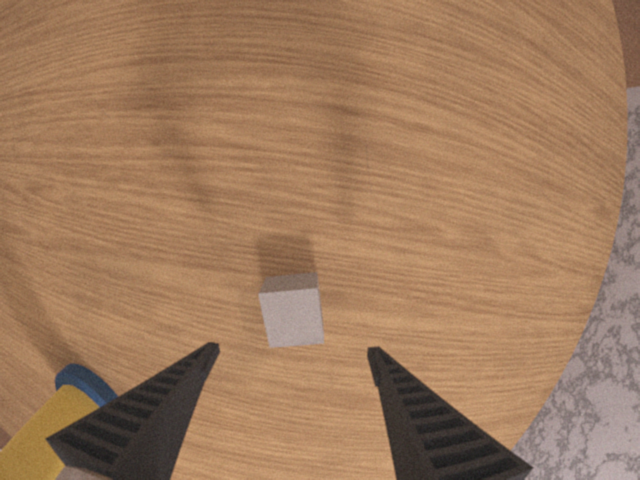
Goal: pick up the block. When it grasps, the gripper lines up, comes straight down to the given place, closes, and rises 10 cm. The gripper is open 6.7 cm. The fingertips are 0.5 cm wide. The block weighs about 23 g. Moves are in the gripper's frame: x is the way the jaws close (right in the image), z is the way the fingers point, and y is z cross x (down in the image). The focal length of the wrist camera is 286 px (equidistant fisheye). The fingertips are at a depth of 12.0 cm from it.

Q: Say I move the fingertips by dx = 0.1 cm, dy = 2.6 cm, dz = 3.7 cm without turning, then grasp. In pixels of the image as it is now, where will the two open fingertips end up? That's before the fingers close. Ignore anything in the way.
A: (244, 349) and (354, 351)

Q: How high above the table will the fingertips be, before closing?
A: 1.6 cm

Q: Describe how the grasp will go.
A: The fingers miss it, and close on air.

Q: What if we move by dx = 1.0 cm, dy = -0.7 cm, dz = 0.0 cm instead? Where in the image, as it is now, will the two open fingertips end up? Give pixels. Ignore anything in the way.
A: (238, 337) and (389, 338)

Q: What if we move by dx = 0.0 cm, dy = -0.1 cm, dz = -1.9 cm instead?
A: (206, 370) and (374, 376)

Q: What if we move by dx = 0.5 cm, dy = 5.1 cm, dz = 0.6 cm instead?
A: (246, 414) and (366, 417)

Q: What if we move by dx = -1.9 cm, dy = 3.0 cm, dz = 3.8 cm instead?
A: (215, 351) and (321, 356)

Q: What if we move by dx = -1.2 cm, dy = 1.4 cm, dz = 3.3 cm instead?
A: (220, 335) and (335, 339)

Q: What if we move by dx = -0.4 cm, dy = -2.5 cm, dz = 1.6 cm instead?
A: (215, 284) and (356, 287)

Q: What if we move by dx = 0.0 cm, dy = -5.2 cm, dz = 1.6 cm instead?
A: (219, 229) and (368, 230)
